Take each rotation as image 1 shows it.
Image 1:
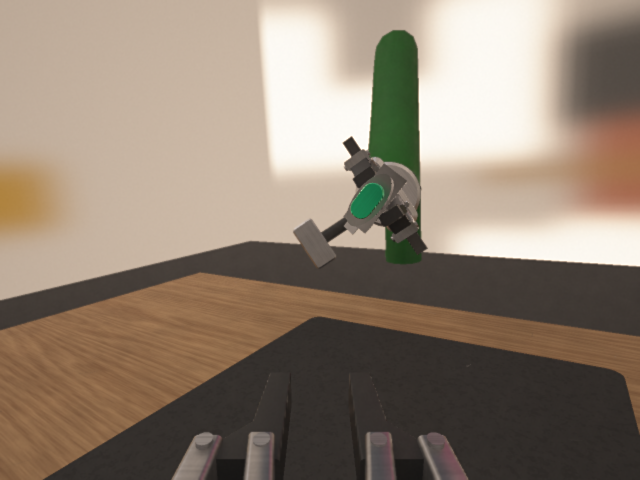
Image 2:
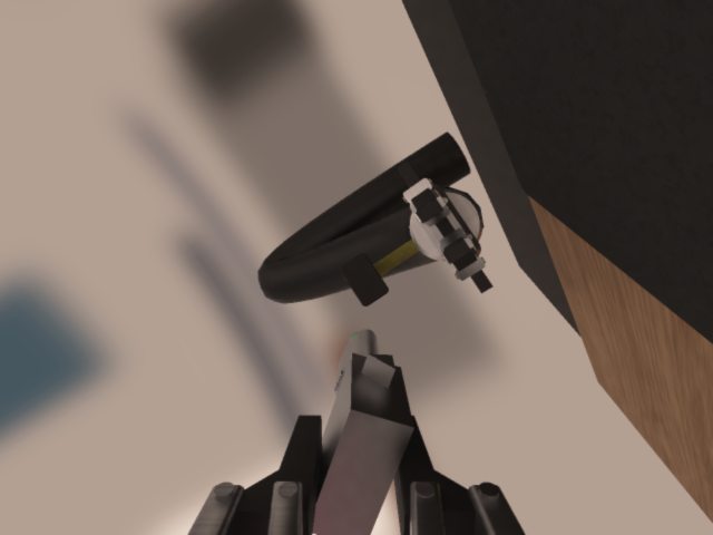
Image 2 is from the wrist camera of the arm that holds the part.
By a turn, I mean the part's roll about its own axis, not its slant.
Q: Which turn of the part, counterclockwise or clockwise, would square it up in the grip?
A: clockwise
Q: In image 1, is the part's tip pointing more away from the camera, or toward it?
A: toward
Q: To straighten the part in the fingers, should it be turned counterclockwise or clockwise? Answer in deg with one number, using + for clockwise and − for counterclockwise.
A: +18
